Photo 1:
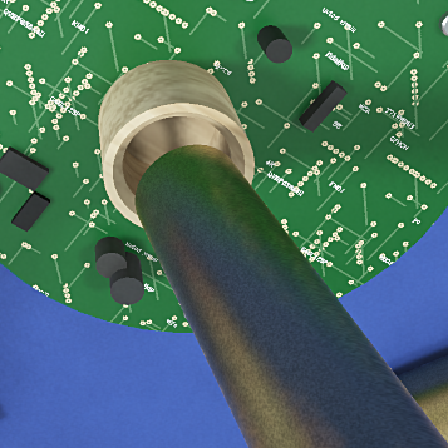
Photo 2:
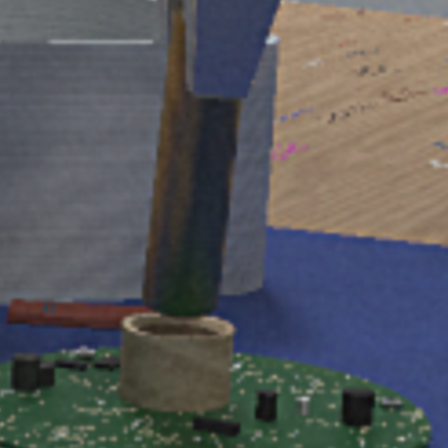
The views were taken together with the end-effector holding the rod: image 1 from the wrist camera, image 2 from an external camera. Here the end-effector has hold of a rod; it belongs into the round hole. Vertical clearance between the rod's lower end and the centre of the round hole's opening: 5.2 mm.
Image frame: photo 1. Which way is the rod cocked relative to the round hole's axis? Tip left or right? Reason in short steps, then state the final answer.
Tip at (185, 189)
30 mm back along its center line: (271, 329)
If it were straight, that would be at (224, 333)
The difference has a component of 46.4 px right
At about 8.06 px/mm, that's 46.4 / 8.06 = 5.8 mm
Its tail end leans asin(5.8 / 30) = 11° that way, so its tip points left
Final answer: Left
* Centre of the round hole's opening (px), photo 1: (178, 170)
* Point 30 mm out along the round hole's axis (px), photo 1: (213, 301)
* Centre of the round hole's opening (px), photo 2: (178, 325)
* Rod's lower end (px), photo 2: (179, 304)
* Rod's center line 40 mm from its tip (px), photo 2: (197, 142)
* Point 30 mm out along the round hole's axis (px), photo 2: (186, 198)
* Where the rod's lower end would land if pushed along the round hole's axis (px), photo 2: (178, 326)
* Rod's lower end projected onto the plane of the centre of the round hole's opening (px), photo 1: (180, 171)
